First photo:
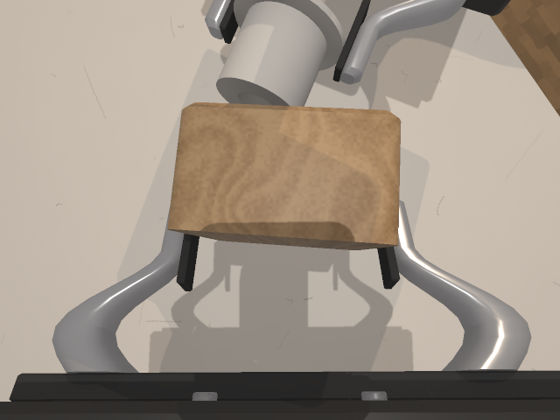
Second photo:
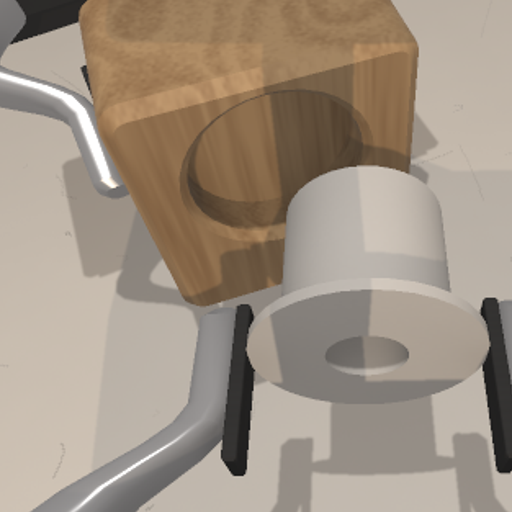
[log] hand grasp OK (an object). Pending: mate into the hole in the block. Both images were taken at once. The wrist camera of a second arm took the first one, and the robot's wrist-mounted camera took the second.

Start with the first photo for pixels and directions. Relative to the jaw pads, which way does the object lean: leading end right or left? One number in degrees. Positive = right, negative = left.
0
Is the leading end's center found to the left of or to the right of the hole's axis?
Left
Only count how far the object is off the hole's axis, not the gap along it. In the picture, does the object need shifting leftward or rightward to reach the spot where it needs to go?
It needs shifting rightward.
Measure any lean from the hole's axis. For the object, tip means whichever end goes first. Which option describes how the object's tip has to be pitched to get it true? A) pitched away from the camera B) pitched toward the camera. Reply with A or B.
B
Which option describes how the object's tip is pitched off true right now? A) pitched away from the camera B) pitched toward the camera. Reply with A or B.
A
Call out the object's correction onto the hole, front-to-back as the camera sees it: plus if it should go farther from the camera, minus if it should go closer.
-6.6 mm
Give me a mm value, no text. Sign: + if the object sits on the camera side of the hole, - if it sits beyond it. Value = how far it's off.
-6.6
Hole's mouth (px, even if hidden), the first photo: (291, 136)
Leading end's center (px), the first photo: (257, 104)
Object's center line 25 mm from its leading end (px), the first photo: (285, 39)
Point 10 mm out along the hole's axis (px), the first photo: (293, 106)
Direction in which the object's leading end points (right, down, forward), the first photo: [-0.38, 0.92, -0.09]
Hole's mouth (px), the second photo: (280, 175)
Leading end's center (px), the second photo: (363, 222)
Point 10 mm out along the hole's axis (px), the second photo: (294, 212)
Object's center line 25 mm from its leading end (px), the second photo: (366, 334)
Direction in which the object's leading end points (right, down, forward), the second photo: [0.01, -0.85, 0.52]
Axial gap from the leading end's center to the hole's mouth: 12.7 mm
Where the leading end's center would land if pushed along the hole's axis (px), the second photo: (342, 176)
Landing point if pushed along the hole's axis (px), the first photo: (254, 140)
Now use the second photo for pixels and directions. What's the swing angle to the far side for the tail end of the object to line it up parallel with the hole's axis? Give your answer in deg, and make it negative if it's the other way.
+5
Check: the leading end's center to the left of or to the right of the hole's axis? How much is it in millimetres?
Right, 11.4 mm
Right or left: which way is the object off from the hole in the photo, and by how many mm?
Right, 11.4 mm
